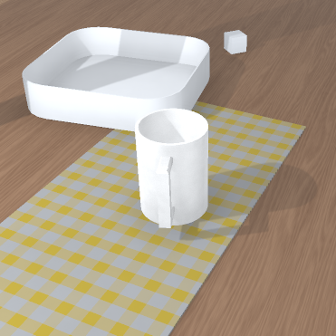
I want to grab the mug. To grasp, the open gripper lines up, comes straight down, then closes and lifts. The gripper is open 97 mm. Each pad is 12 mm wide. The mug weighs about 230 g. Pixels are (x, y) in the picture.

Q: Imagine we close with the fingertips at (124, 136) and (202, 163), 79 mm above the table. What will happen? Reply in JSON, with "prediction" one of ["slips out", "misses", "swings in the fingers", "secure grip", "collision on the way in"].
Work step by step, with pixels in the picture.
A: Way in: clear.
The fingers overlap it by 21 mm from their tips.
Width at the pads: 70 mm
Once gripped, the pads press on it about 5° from head-on.
Weight: about 230 g
Center of mass: (172, 174), 9 mm horizontally from the middle of where it's gripped
The pads can hold that.
Answer: {"prediction": "secure grip"}
